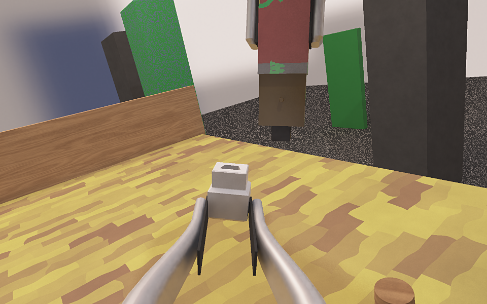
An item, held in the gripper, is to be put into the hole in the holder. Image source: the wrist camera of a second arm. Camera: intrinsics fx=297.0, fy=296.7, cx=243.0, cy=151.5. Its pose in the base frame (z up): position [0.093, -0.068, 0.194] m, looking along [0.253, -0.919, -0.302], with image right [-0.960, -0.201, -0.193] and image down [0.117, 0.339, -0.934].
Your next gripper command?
Tilt the item's rear end 3 degrees right and 9 degrees to the near side, pivoting on its tip. Turn it 8 degrees counterclockwise, as seen from its rear end. Shift the item 22 mm left and 9 mm to the near side. Then push it straight in.
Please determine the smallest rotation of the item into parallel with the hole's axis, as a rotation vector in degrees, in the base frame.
[-8, -4, -2]
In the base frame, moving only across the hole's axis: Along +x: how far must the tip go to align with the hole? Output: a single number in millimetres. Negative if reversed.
20
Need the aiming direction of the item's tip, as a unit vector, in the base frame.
[0.17, 0.17, -0.97]
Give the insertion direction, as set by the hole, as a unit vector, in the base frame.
[0.24, 0.02, -0.97]
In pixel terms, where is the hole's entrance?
(230, 167)
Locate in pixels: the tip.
(281, 140)
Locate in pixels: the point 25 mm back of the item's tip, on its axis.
(282, 84)
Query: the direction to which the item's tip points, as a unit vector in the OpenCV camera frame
[-0.01, 0.98, 0.18]
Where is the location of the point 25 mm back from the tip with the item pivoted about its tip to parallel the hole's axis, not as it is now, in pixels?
(286, 84)
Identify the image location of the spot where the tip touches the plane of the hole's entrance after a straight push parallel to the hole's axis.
(278, 163)
